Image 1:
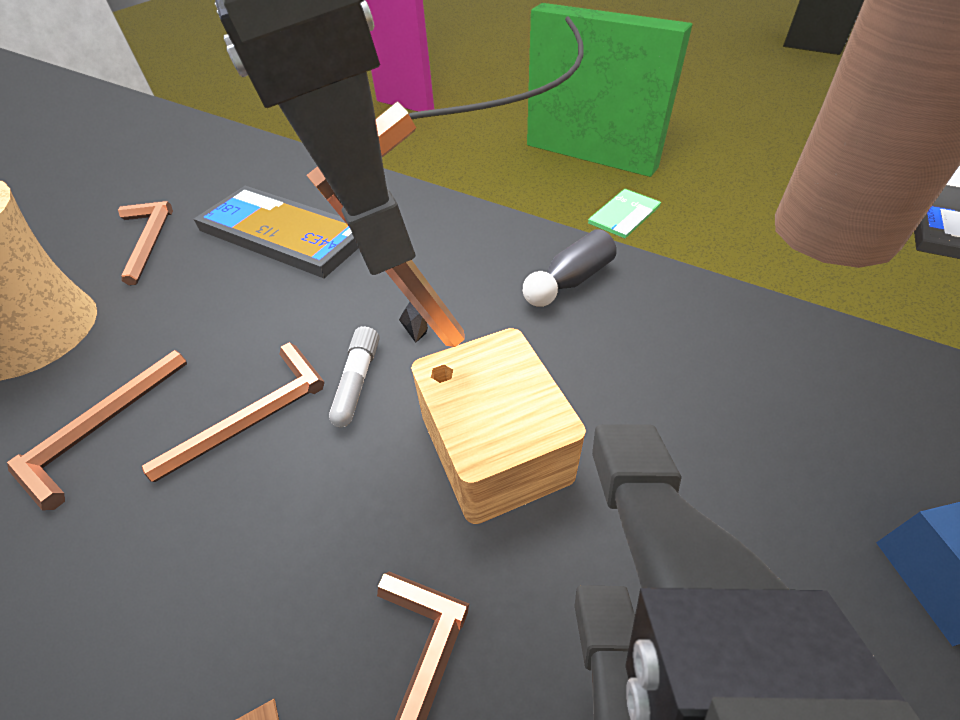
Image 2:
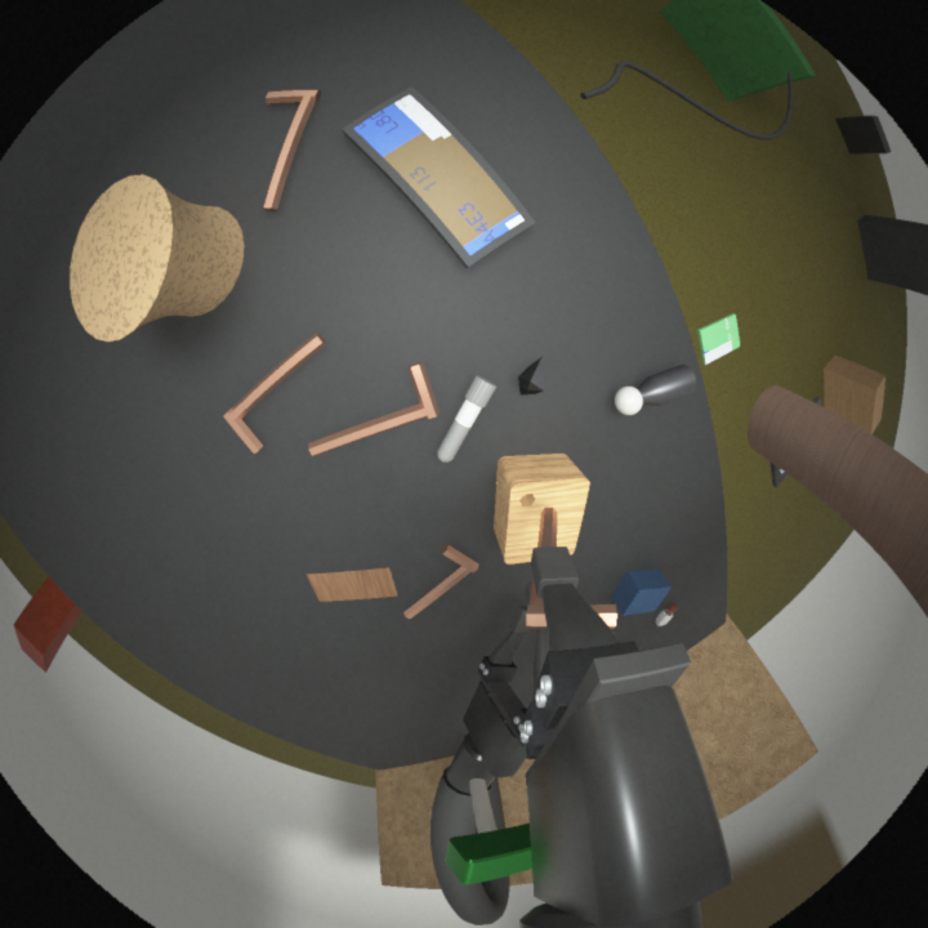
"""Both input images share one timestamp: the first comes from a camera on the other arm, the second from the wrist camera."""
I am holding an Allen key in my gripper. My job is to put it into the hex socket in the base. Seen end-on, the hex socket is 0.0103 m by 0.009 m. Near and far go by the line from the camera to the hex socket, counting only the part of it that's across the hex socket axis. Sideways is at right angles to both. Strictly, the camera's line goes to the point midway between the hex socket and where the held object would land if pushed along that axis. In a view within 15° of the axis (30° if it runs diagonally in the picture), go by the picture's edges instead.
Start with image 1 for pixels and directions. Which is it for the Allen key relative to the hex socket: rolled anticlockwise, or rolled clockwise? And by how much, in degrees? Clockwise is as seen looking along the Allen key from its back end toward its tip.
anticlockwise, 9°
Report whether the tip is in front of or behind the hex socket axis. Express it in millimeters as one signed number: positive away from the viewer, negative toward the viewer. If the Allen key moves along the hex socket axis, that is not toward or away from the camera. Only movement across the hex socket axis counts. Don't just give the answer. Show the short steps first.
Image 1: tip at [455, 338], hex socket at [442, 373]
Image 2: tip at [549, 512], hex socket at [527, 499]
Let g be the gap along the axis, d the offset away from image 1's camera, and s the offset to the right in image 1
s ≈ 7.4 mm
In image 1 it looks 13.0 mm out along the axis: 0.64 g + 0.77 d - 0.02 s = 13.0
In image 2 it looks 12.4 mm out along the axis: 0.61 g - 0.57 d + 0.55 s = 12.4
Solving: g = 16.7 mm, d = 3.2 mm
So: 3.2
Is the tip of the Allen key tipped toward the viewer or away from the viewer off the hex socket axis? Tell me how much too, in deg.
away, 1°
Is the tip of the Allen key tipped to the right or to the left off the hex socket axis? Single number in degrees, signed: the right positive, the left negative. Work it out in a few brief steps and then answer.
Tip at [455, 338]
30 mm back along its center line: [418, 290]
If it were straight, that would be at [449, 281]
The difference has a component of 31.9 px to the left
At about 2.8 px/mm, that's 31.9 / 2.8 = 11.4 mm
Its back end leans asin(11.4 / 30) = 22° that way, so its tip points to the right
So: 22
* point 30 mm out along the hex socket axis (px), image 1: [434, 323]
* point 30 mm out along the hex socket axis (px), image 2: [543, 530]
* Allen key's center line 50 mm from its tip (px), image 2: [545, 567]
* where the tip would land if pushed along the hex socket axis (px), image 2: [540, 497]
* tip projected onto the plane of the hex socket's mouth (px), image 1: [458, 365]
